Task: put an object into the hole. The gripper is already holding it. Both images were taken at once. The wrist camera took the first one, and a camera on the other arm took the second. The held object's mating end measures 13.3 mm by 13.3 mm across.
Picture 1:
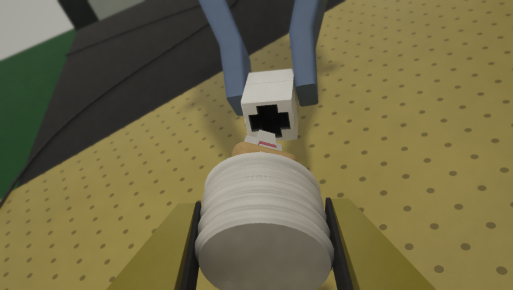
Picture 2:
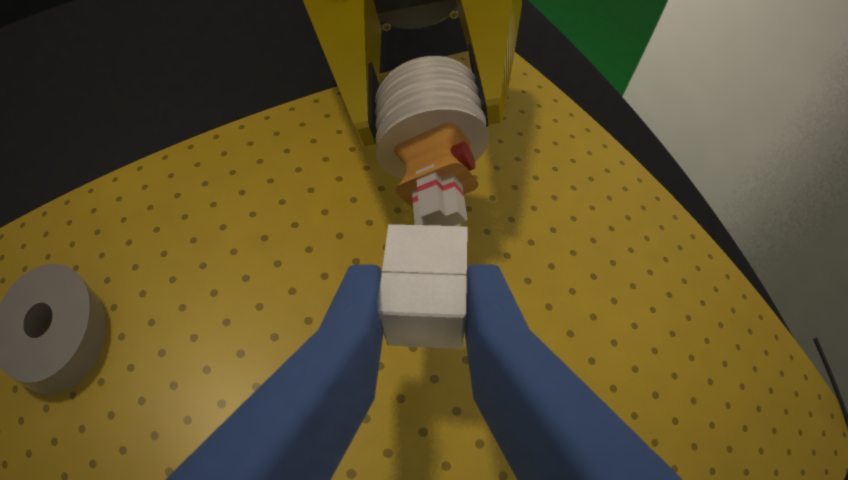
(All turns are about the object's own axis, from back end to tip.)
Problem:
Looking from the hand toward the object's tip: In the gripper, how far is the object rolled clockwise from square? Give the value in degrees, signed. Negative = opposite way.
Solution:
19.6
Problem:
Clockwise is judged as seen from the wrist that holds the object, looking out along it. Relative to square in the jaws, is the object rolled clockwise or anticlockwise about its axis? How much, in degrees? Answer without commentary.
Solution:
Clockwise, 19.6 deg
